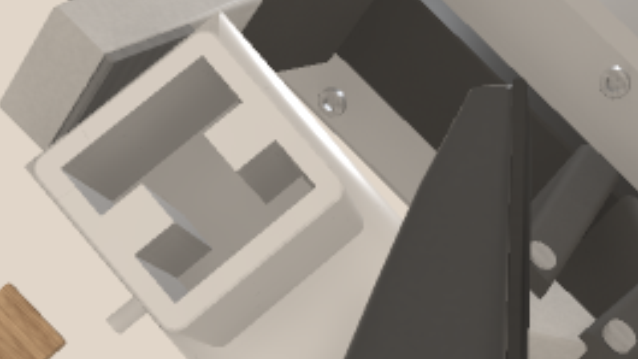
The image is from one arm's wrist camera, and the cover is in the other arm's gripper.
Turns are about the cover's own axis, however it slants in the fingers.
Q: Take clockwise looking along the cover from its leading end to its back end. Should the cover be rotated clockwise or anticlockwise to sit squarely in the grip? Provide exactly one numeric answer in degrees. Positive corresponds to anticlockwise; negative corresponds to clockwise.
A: +4

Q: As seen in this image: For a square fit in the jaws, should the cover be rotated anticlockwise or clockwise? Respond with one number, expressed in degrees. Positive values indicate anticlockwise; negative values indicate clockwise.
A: +4

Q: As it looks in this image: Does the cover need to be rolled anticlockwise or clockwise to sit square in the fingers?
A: Anticlockwise

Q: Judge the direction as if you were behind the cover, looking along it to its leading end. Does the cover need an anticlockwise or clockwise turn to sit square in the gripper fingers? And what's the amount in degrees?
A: 4 degrees clockwise
